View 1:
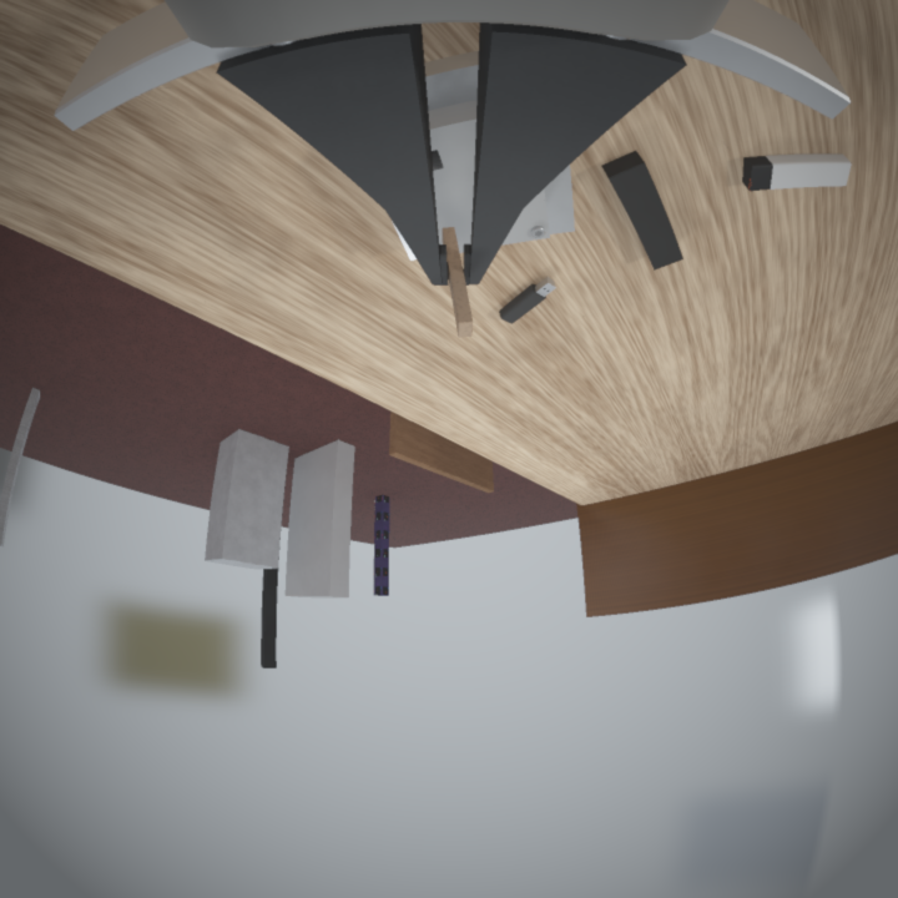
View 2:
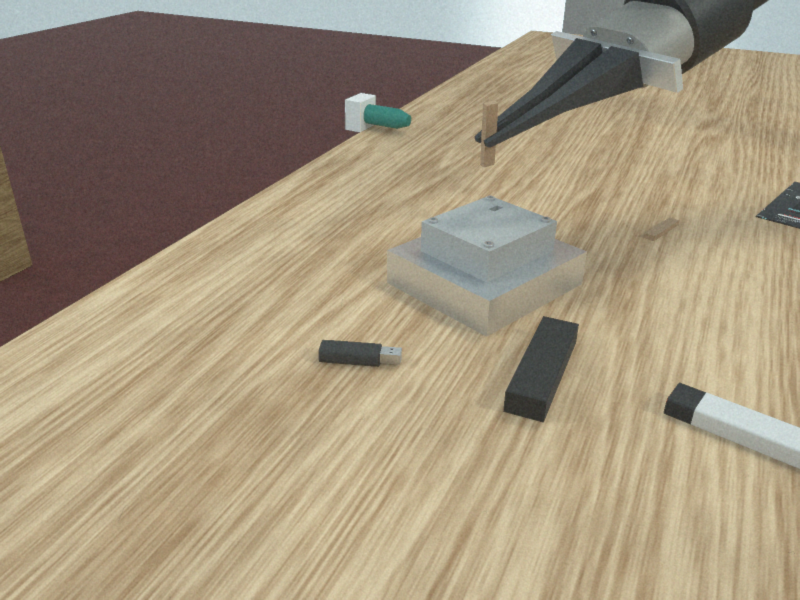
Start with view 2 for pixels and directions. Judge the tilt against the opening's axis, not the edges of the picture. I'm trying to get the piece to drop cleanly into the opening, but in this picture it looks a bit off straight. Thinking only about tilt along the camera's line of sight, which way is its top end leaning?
Toward the camera

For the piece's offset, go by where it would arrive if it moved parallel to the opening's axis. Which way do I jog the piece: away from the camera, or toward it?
away

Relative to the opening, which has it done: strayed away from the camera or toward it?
toward

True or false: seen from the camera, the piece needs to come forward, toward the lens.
False

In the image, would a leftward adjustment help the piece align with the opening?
No

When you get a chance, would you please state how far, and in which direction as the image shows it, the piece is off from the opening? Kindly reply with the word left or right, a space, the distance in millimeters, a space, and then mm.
left 7.9 mm

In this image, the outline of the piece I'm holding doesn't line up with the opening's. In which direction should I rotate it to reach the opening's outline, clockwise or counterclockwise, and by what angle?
Counterclockwise, 14°.

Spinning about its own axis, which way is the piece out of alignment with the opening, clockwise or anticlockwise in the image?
It's out clockwise.

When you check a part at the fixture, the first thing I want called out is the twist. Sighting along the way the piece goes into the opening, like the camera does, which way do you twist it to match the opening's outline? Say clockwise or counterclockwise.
counterclockwise
